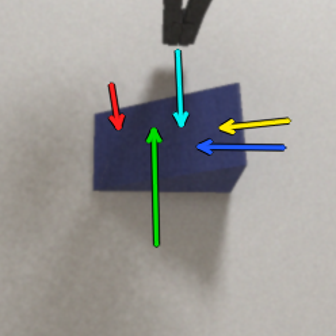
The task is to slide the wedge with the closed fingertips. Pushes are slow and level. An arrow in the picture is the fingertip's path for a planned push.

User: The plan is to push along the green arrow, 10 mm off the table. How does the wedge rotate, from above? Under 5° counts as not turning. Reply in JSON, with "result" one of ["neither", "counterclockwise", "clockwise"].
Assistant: {"result": "clockwise"}

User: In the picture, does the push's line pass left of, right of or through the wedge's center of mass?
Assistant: Left of it

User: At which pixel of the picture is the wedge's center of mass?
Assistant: [183, 143]

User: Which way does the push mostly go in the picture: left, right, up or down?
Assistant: up
